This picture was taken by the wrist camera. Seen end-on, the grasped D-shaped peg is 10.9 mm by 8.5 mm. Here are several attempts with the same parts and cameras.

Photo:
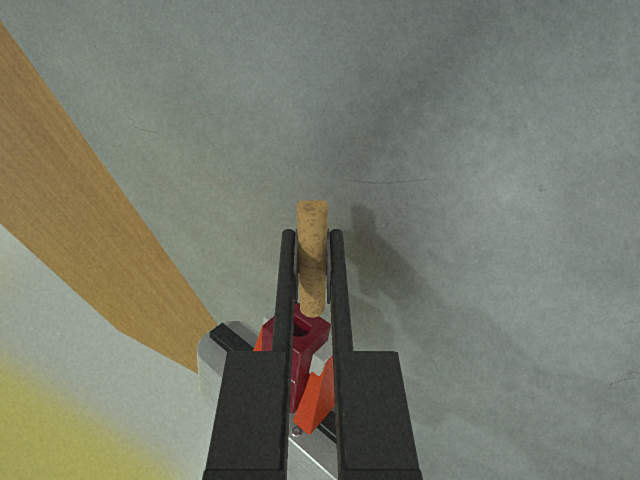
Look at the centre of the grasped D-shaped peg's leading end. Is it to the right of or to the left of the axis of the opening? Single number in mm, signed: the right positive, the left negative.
5.6
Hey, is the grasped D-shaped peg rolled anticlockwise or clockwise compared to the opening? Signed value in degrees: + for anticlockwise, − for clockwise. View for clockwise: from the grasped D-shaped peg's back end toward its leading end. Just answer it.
38
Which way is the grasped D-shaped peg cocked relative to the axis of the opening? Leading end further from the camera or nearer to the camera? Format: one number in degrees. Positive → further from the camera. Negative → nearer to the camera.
4
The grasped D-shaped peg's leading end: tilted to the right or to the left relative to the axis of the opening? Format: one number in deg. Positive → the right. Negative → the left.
6
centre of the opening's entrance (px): (297, 325)
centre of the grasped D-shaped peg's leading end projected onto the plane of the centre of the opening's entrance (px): (309, 325)
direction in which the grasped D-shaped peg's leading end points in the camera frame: [0.00, 0.76, 0.65]

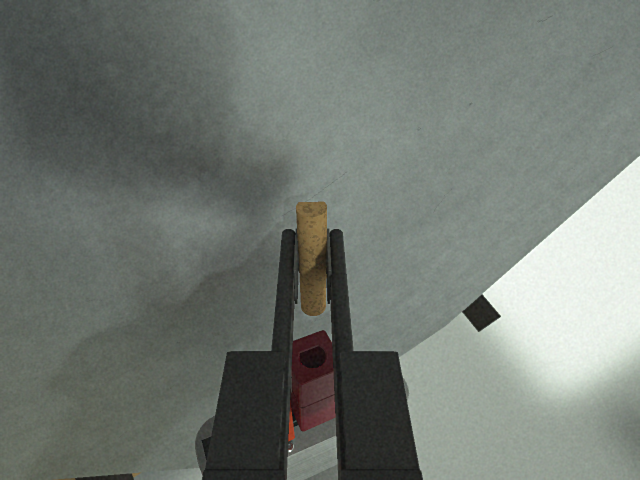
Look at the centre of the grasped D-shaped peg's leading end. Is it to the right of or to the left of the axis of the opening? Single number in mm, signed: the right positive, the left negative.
0.5
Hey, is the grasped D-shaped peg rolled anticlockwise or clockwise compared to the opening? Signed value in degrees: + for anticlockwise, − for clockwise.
-24
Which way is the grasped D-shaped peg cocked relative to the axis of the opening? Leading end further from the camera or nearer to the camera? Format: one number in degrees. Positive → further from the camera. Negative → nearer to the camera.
0
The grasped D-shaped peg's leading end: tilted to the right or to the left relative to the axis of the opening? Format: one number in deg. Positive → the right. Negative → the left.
0
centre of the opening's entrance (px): (312, 355)
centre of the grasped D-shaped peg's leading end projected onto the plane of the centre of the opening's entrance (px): (313, 340)
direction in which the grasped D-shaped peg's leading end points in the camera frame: [0.01, 0.74, 0.67]

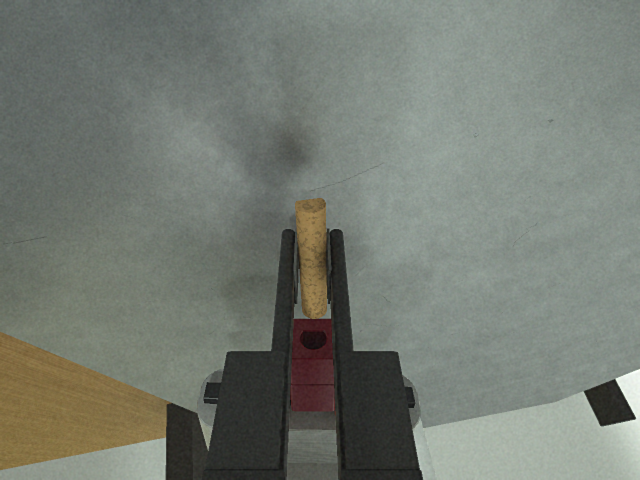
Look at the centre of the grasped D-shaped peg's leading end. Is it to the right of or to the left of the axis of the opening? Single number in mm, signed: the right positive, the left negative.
0.5
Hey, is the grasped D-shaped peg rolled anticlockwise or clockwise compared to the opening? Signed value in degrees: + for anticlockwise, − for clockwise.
11
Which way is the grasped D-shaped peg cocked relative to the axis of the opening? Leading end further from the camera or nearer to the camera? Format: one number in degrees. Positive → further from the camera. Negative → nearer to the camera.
-2
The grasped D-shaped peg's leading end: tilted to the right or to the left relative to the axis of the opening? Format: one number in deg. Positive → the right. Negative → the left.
2
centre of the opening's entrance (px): (313, 337)
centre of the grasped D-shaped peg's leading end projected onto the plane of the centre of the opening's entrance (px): (314, 338)
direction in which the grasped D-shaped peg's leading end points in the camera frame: [0.03, 0.78, 0.62]

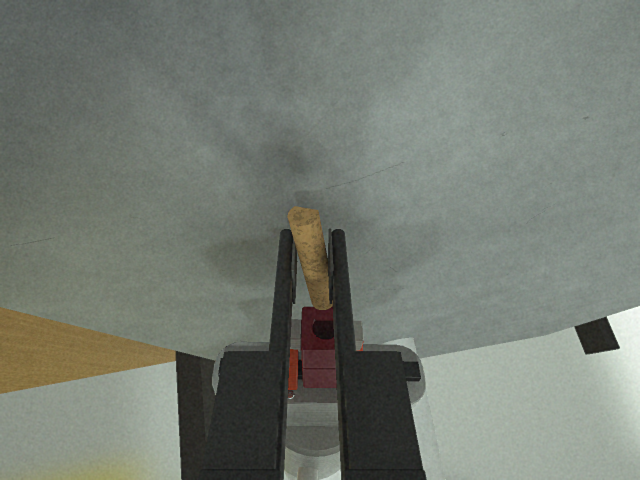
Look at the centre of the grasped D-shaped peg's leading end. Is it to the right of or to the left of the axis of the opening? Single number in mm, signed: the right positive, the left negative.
-1.6
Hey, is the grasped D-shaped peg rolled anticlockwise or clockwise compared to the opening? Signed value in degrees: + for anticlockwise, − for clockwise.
-21
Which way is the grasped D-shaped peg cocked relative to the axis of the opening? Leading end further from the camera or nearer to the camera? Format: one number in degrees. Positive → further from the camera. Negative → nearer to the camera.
0
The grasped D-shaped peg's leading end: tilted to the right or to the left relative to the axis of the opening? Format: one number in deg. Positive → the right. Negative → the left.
9
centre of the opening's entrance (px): (325, 327)
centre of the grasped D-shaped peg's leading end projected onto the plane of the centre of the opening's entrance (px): (322, 320)
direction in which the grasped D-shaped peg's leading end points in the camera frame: [0.15, 0.65, 0.75]
